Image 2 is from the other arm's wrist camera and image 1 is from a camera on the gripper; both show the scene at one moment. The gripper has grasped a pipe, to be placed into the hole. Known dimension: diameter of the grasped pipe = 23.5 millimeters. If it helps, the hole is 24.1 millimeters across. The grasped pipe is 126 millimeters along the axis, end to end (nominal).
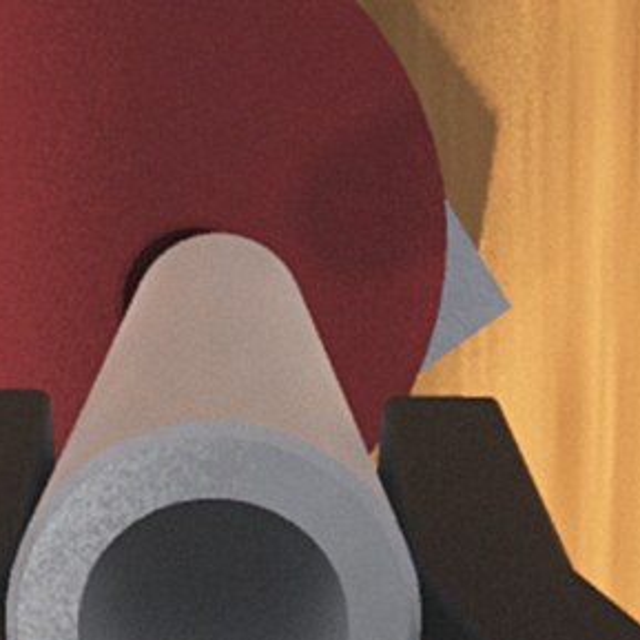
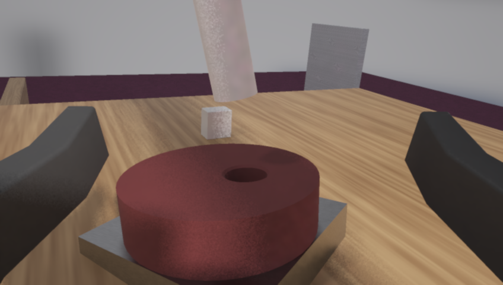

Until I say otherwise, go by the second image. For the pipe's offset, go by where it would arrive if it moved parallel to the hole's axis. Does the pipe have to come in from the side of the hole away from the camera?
Yes

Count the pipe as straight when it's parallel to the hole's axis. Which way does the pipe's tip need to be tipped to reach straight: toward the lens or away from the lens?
Toward the lens, by 2°.

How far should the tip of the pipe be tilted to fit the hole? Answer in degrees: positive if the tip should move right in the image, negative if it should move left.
-9°

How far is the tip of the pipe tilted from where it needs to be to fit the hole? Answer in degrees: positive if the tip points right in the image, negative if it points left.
+9°

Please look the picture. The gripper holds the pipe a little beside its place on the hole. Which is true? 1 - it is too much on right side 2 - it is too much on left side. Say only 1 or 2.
2
